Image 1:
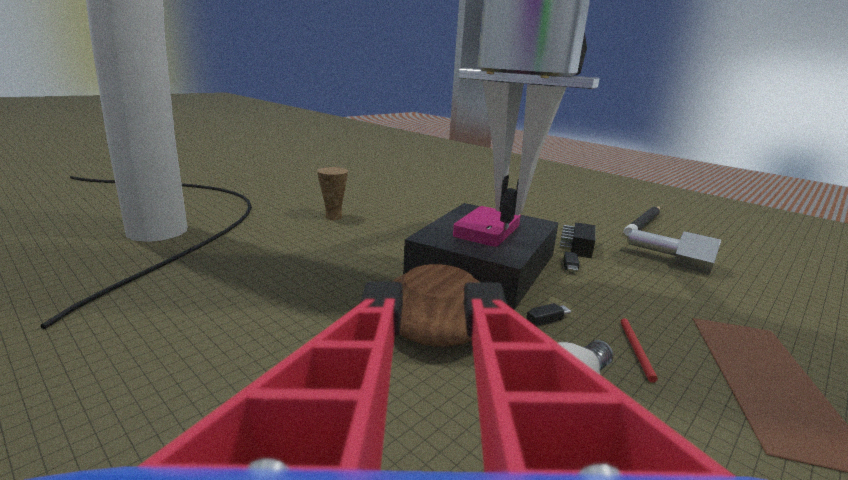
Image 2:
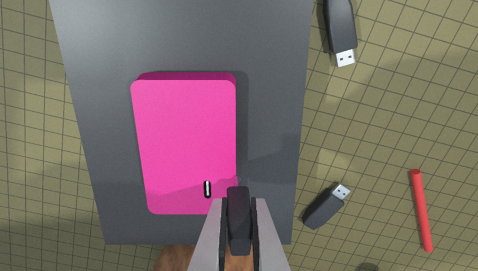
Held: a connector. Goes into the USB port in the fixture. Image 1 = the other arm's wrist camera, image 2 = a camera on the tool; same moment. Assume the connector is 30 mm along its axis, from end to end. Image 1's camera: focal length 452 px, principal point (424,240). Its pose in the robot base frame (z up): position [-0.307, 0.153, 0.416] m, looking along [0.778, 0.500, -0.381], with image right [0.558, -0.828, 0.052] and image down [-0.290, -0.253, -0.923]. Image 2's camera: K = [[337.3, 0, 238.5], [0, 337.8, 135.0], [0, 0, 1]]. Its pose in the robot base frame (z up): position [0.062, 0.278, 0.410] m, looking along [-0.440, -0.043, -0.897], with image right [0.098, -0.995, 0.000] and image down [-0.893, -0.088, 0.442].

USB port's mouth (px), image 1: (489,227)
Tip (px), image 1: (505,228)
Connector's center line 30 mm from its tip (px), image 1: (511,190)
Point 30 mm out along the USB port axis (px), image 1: (493,187)
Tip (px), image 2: (237,184)
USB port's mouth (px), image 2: (207,189)
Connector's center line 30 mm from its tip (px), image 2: (240,246)
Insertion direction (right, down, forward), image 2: [0.00, -0.44, 0.90]
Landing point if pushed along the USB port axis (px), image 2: (237,183)
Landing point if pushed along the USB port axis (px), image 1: (505,229)
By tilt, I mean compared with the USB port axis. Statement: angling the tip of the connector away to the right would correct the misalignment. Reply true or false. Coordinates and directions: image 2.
true
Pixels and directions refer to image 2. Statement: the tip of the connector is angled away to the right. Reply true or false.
false
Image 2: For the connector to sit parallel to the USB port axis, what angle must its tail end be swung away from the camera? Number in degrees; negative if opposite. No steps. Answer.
-6
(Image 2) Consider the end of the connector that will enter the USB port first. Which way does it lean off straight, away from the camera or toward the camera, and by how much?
Toward the camera, 6°
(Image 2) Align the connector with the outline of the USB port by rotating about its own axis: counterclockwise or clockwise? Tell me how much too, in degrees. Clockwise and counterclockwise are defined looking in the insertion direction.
0°
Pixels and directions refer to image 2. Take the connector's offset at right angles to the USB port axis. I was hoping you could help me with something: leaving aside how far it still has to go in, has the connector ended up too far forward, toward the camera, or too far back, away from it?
forward
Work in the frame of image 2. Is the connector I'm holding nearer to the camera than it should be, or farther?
It's nearer than it should be.
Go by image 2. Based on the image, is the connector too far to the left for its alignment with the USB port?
No
